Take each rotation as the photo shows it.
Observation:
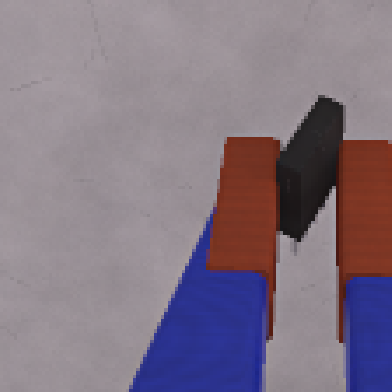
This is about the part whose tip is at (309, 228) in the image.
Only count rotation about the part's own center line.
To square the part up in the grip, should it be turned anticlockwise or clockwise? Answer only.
Anticlockwise
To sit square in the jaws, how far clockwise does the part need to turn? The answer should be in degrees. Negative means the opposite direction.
-27
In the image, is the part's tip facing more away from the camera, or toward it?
Away
